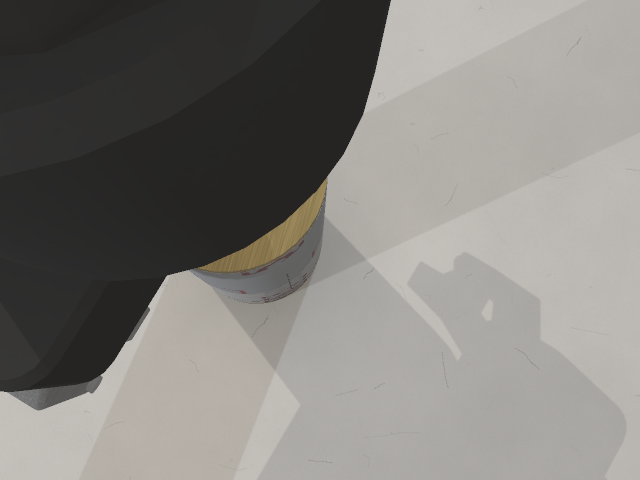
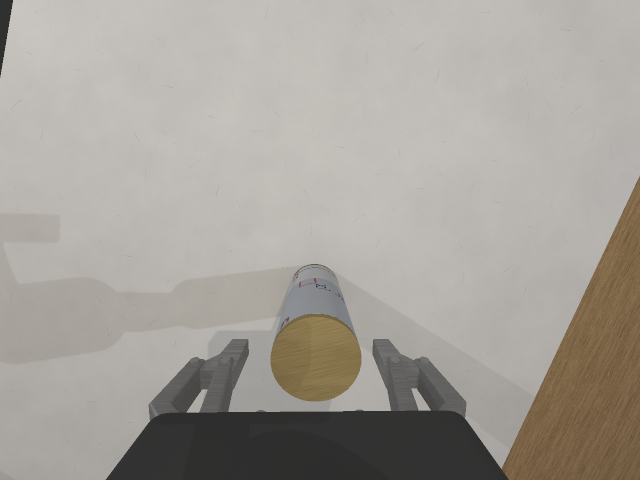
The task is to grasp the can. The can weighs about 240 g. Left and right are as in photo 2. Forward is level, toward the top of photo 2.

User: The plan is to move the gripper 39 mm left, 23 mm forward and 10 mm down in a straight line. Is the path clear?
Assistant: No.
